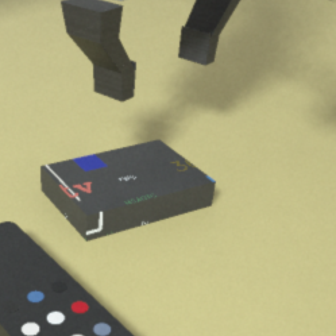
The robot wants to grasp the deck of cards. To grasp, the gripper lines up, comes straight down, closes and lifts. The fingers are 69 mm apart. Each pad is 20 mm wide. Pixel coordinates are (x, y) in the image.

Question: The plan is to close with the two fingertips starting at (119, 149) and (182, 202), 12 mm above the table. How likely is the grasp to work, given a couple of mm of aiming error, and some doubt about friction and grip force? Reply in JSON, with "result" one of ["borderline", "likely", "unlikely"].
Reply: {"result": "likely"}
